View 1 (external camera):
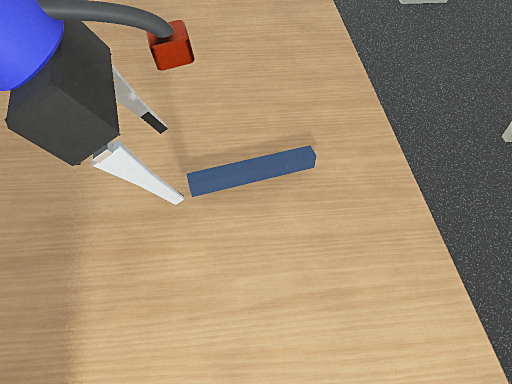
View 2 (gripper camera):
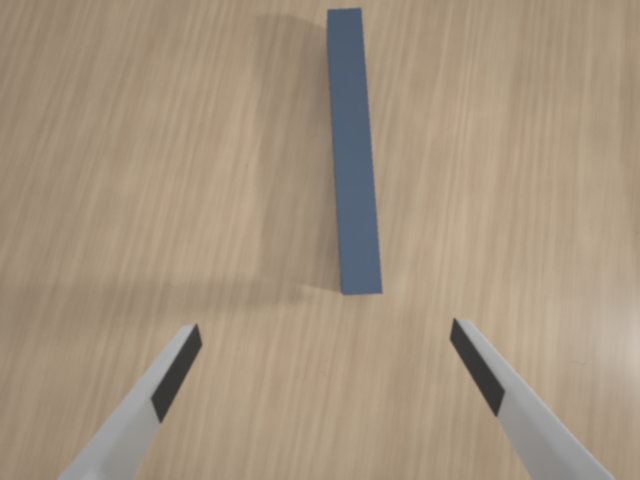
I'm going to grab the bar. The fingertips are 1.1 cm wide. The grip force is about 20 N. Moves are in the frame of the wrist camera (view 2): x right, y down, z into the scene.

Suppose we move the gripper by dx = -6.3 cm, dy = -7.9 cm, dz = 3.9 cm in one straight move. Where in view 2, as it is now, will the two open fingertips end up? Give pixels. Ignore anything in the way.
[116, 166] and [302, 161]

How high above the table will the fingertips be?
0.5 cm

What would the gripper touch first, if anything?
The bar

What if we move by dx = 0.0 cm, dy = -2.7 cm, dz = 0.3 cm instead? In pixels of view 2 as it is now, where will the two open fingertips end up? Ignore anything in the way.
[202, 266] and [448, 260]

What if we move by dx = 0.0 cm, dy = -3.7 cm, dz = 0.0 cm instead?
[200, 244] and [451, 238]
